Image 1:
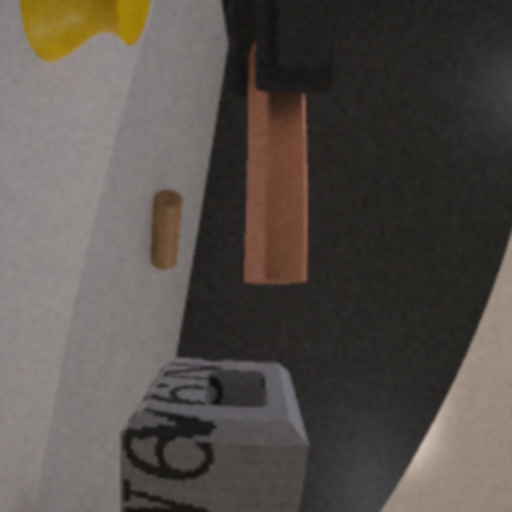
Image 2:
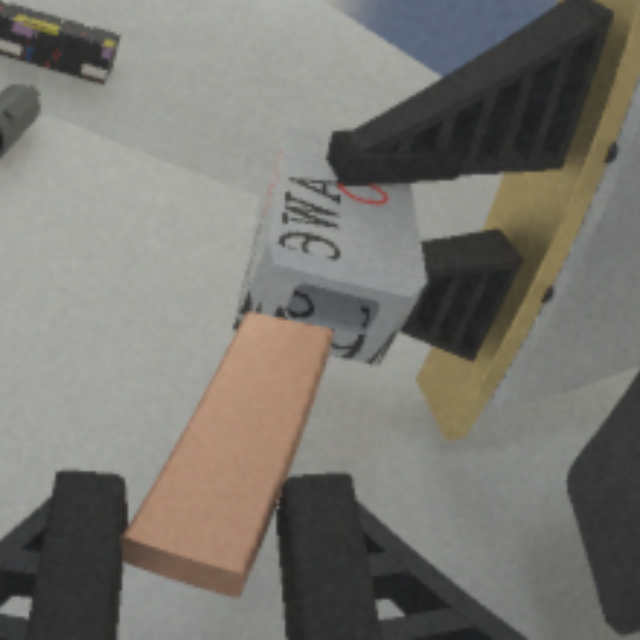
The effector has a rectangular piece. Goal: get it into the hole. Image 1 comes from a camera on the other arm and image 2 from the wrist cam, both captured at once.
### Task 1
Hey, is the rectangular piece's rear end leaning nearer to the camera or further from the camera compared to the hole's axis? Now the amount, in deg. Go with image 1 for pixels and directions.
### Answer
10 degrees further

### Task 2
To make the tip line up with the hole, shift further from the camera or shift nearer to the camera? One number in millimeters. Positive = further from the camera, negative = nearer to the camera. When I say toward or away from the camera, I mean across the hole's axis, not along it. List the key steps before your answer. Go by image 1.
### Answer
Image 1: tip at (272, 282), hole at (236, 386)
Image 2: tip at (286, 336), hole at (332, 310)
Let g be the gap along the axis, d the offset away from image 1's camera, and s the offset to the right in image 1
s ≈ 3.6 mm
In image 1 it looks 13.3 mm out along the axis: 0.94 g + 0.35 d - 0.01 s = 13.3
In image 2 it looks -5.3 mm across the axis (right is positive): -0.94 d + 0.35 s = -5.3
Solving: g = 11.6 mm, d = 7.0 mm
=> -7.0

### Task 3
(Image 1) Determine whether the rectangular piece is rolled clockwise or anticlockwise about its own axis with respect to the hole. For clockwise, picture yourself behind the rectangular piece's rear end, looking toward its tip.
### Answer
Anticlockwise

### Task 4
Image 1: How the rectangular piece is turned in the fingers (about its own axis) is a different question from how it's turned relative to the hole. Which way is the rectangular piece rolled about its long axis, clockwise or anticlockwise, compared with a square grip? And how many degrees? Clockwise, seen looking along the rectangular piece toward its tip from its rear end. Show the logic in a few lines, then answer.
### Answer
Across its tip, its midline runs from (251, 281) to (293, 282)
Square in the fingers, that would run from (252, 281) to (293, 282)
So it's rolled about 1° clockwise
=> 1 degree clockwise
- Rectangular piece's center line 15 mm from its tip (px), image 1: (275, 167)
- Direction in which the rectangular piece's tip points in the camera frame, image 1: [-0.06, 0.96, -0.26]
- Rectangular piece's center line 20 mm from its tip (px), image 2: (234, 457)
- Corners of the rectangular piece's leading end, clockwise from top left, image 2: (245, 310), (334, 329), (327, 361), (241, 342)
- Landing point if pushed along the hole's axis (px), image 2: (293, 278)
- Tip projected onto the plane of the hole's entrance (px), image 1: (266, 369)

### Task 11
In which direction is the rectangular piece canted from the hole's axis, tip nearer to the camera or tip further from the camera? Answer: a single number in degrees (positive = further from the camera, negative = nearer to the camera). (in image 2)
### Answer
2

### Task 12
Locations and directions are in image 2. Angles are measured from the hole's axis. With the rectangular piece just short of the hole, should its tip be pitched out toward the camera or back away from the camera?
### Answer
Out toward the camera
